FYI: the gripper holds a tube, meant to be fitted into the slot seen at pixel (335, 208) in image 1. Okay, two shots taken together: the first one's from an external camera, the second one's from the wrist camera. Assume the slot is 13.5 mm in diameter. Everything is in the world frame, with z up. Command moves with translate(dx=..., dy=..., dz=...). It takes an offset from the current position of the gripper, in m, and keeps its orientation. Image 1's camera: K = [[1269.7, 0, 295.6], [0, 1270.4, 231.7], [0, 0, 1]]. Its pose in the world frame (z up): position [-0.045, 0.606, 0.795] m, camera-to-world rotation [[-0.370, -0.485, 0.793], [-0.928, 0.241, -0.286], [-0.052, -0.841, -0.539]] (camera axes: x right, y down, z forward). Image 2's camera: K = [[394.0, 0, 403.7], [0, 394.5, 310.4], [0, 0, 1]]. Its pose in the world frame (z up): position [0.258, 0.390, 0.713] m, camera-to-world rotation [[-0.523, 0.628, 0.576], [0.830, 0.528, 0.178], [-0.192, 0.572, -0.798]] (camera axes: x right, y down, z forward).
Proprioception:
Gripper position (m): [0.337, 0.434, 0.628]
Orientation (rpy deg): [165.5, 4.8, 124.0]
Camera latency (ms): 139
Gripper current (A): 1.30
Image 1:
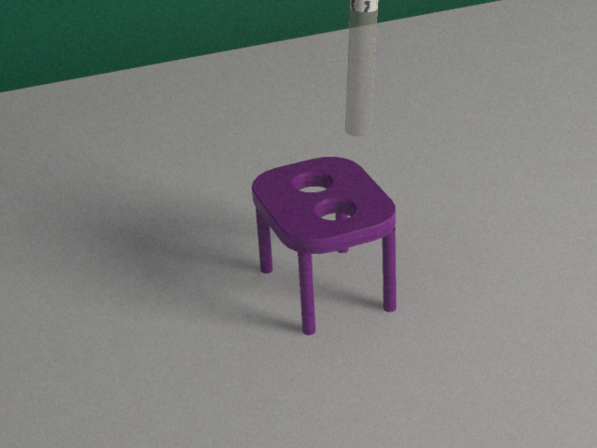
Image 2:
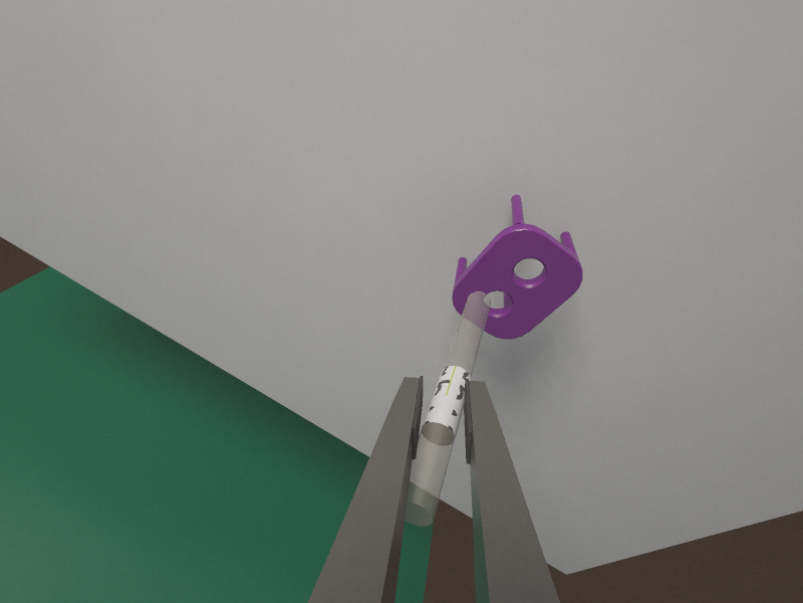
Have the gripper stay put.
translate(dx=0.000, dy=0.000, dz=0.000)

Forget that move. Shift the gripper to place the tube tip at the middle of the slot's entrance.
translate(dx=-0.014, dy=0.016, dz=-0.021)
